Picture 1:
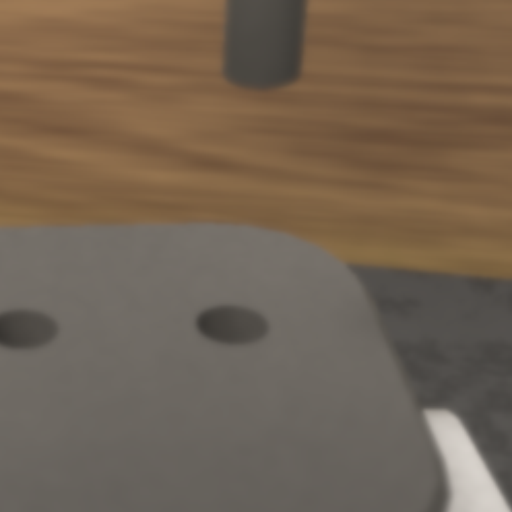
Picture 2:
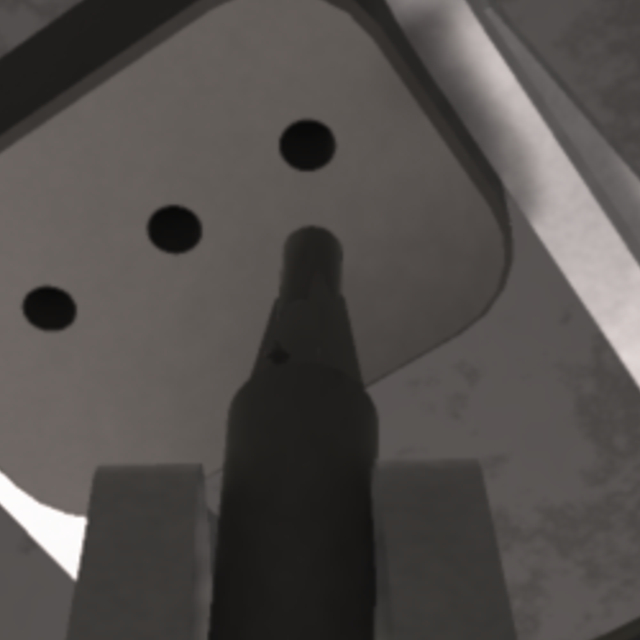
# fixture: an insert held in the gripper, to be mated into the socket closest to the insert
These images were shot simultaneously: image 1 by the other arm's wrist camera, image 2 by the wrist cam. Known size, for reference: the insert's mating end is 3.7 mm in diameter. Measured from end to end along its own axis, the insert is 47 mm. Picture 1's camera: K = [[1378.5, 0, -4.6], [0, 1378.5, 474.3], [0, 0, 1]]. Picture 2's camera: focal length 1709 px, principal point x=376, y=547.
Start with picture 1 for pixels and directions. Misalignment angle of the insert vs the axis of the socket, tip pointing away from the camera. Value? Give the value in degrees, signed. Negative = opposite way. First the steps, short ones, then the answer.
If it were straight, the insert would be seen about 68° from end-on
It's seen about 69° from end-on
Its rear end leans 69 - 68 = 1° farther from the camera, so its tip points closer to the camera
So: -1
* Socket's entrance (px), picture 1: x=232, y=324
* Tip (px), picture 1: x=261, y=75
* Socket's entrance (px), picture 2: x=307, y=145
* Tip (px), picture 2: x=312, y=251
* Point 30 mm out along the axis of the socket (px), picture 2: x=318, y=401
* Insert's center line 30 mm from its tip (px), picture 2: x=295, y=566
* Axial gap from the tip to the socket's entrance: 14.0 mm
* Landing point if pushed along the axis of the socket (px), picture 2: x=307, y=145
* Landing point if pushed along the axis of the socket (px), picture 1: x=232, y=324
